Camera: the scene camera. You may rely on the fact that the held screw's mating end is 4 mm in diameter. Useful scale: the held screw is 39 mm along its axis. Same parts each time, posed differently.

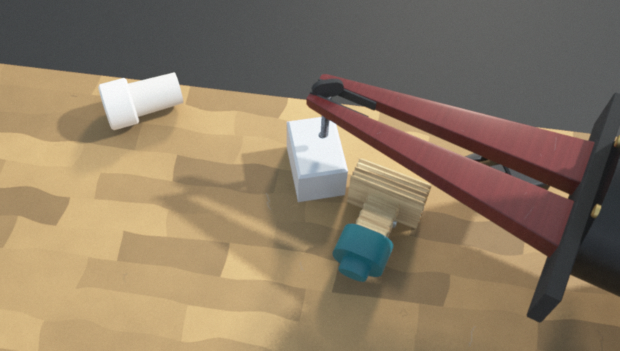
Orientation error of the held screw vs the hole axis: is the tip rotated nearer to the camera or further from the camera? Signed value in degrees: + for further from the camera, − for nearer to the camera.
0
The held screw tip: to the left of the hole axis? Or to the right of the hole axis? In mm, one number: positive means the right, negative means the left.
0.9
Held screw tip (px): (324, 134)
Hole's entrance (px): (322, 135)

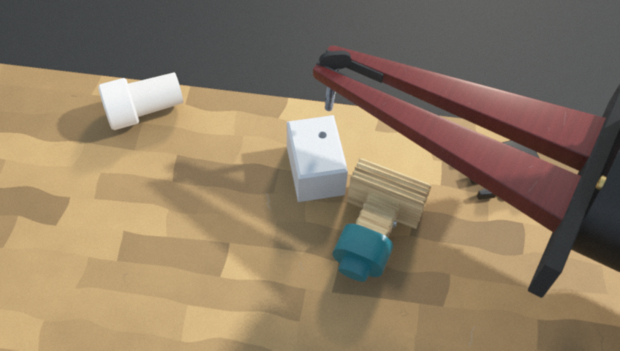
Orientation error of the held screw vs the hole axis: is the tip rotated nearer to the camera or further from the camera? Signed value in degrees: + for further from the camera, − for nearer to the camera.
1
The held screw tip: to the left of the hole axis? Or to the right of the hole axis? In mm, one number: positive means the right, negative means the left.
2.0
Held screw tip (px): (328, 108)
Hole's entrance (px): (322, 135)

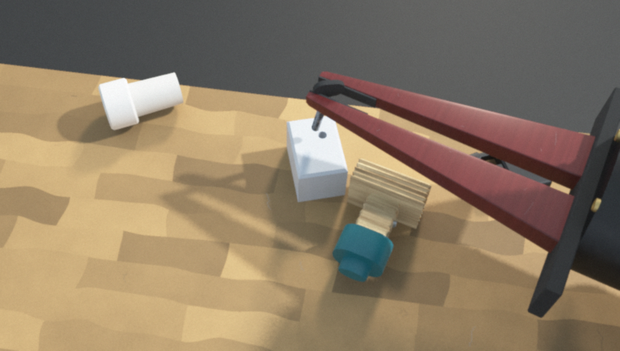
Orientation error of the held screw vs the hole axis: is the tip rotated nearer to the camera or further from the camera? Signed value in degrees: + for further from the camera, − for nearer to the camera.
5
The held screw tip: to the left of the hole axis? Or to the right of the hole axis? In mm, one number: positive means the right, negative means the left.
-3.6
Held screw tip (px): (315, 128)
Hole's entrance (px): (322, 135)

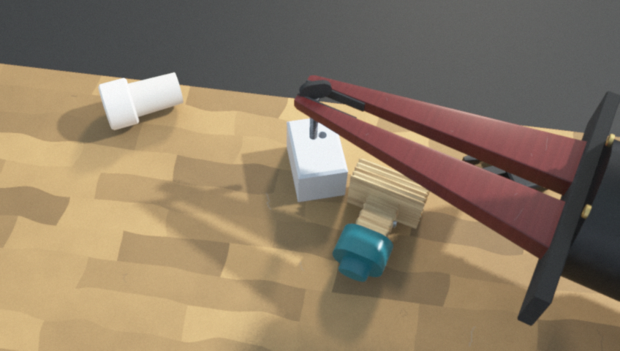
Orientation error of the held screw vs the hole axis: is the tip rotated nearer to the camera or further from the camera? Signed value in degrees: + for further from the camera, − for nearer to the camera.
0
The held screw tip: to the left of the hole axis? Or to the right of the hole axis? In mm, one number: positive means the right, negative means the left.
-4.2
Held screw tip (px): (313, 136)
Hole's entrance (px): (322, 135)

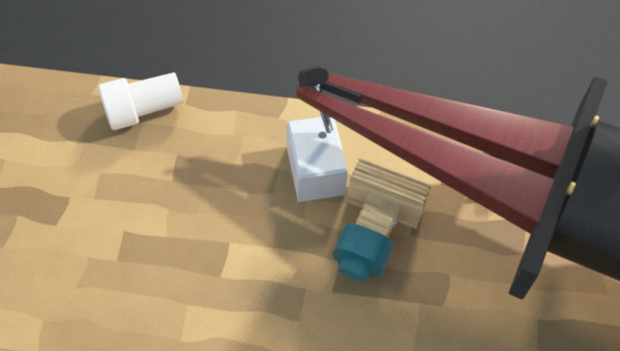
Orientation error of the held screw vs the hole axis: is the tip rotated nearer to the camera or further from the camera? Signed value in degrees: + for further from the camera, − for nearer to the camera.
-9
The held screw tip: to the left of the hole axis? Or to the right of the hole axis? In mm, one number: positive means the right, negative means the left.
3.4
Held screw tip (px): (329, 130)
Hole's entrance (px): (322, 135)

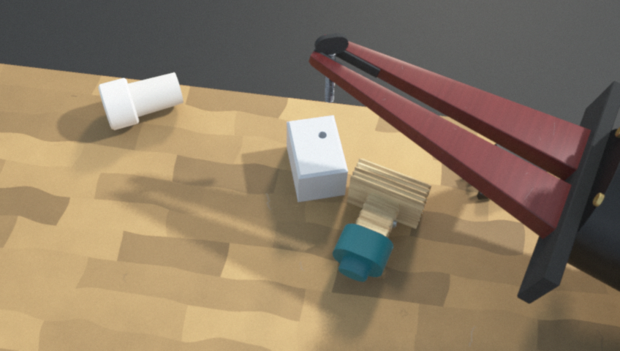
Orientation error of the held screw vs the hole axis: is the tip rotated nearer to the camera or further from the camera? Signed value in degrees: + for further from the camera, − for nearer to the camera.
-3
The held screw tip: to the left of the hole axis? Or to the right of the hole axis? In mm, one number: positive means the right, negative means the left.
2.0
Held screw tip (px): (329, 99)
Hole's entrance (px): (322, 135)

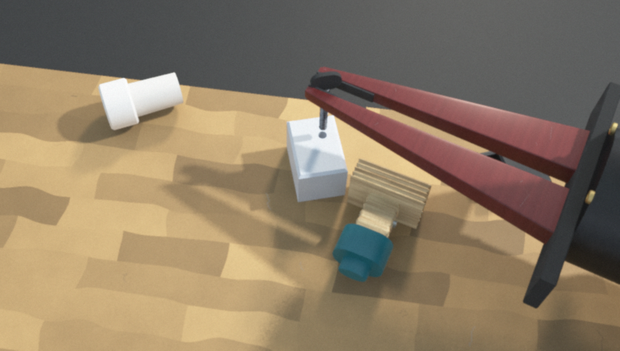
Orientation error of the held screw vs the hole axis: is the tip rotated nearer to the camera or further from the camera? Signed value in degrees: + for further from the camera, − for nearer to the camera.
0
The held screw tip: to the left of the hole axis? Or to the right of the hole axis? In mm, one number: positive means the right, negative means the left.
0.0
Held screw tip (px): (322, 127)
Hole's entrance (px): (322, 135)
